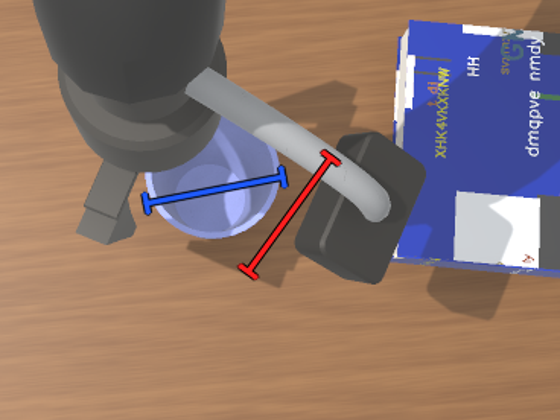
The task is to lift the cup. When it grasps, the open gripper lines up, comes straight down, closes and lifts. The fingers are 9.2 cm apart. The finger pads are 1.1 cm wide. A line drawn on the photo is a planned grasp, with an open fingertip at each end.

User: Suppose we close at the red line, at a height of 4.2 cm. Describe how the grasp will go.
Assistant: The fingers miss it, and close on air.
